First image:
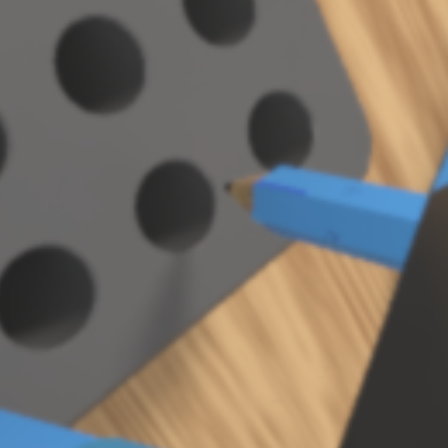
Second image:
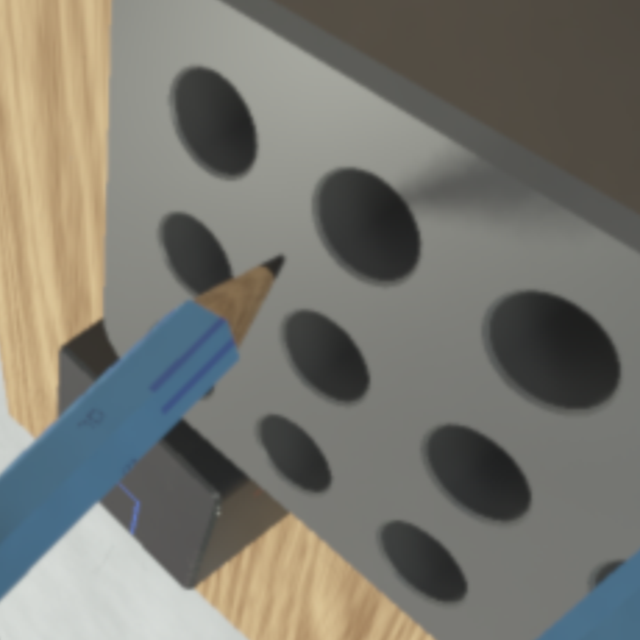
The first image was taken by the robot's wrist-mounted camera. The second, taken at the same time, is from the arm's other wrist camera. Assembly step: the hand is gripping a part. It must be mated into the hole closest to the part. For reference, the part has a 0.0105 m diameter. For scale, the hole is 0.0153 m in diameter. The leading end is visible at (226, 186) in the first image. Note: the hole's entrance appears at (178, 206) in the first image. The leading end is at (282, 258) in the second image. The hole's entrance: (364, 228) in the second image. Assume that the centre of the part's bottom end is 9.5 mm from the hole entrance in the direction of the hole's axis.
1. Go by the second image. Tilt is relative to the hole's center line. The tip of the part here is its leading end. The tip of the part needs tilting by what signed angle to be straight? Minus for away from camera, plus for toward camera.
+8°

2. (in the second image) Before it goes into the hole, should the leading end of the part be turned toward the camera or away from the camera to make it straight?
toward
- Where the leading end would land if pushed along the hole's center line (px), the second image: (337, 218)

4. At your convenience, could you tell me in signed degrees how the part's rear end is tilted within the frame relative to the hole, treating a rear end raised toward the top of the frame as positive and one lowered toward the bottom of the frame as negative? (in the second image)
-7°

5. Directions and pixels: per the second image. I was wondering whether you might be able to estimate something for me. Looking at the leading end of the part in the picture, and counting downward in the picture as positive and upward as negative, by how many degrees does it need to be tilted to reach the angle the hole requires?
+7°
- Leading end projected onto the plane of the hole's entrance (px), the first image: (192, 188)
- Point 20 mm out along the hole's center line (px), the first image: (252, 205)
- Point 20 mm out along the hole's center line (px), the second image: (243, 315)
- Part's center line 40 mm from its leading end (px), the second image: (74, 462)

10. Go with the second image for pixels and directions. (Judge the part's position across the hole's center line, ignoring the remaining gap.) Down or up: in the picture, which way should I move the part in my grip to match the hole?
down

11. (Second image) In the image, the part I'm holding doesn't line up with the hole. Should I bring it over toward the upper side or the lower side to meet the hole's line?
lower

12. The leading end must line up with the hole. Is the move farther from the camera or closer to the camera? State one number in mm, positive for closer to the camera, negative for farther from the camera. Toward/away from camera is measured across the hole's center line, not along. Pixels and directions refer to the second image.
3

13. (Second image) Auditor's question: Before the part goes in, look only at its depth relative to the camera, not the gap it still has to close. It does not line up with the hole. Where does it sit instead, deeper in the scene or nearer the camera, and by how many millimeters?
Deeper in the scene, 3 mm

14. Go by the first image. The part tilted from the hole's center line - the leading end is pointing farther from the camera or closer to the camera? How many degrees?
Farther, 7 degrees

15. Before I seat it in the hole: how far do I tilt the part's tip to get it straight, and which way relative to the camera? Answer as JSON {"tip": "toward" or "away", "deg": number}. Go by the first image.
{"tip": "toward", "deg": 7}
